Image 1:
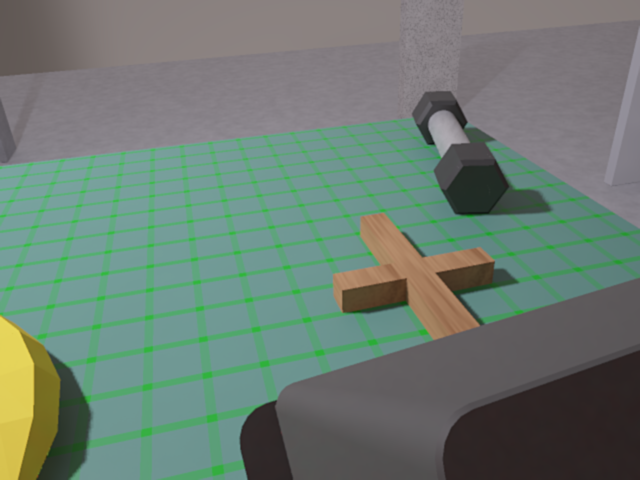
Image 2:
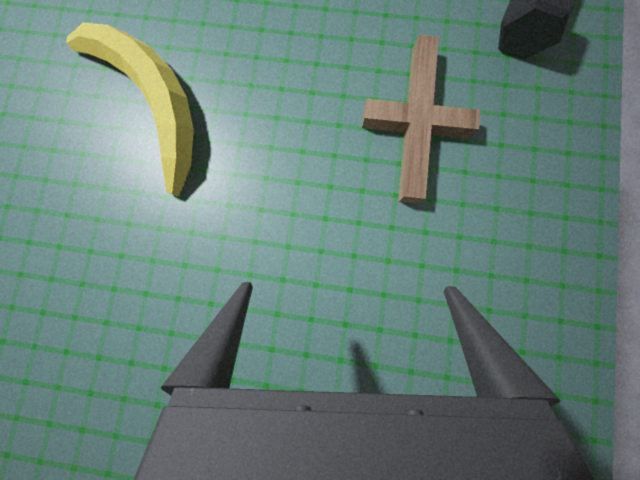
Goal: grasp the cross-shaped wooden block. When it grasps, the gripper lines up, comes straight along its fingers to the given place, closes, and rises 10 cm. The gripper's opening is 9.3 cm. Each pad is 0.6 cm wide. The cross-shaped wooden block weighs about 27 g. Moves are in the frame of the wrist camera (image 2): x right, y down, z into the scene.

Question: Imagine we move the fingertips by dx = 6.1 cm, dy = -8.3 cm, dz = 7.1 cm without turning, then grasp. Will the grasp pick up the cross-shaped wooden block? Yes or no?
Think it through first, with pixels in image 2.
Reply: Open fingertips: (355, 161) and (478, 161)
Their height above the table: 0.9 cm
Way in: clear.
The fingers overlap it by 1.2 cm from their tips.
Width at the pads: 1.6 cm
Once gripped, the pads press on it about 5° from head-on.
Weight: about 27 g
Center of mass: (418, 119)
The pads can hold that.
Answer: Yes

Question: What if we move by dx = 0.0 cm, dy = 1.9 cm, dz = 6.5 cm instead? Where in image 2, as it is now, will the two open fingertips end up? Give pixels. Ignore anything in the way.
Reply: (275, 294) and (400, 297)

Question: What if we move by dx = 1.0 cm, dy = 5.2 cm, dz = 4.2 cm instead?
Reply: (284, 352) and (428, 356)
